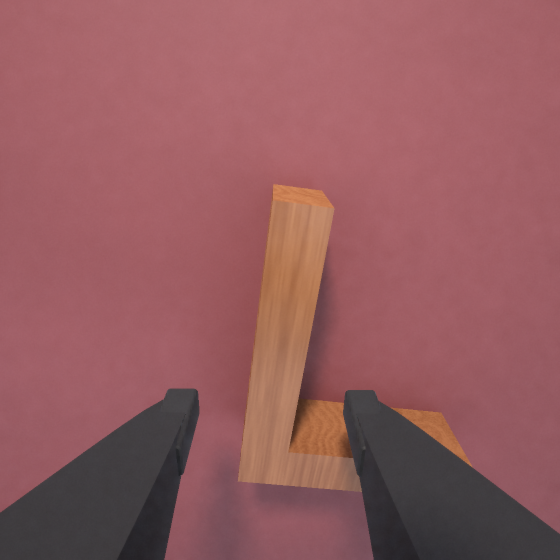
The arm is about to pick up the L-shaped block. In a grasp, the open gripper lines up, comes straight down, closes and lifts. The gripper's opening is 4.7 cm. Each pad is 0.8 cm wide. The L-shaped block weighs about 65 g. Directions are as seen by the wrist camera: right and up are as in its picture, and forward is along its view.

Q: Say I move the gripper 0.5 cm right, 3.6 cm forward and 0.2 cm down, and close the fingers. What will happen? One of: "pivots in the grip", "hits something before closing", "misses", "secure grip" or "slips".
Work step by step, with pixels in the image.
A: Open fingertips: (229, 379) and (340, 380)
Their height above the table: 1.1 cm
Way in: clear.
The fingers overlap it by 2.1 cm from their tips.
Width at the pads: 1.8 cm
Once gripped, the pads press on it about 5° from head-on.
Weight: about 65 g
Center of mass: (316, 387), 1.9 cm horizontally from the middle of where it's gripped
The pads can hold that.
Answer: secure grip

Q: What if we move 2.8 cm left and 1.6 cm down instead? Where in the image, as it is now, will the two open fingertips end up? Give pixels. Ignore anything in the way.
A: (113, 449) and (258, 450)

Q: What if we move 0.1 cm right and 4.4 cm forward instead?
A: (222, 369) and (328, 370)

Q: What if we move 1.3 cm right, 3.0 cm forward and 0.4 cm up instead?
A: (246, 366) and (361, 368)
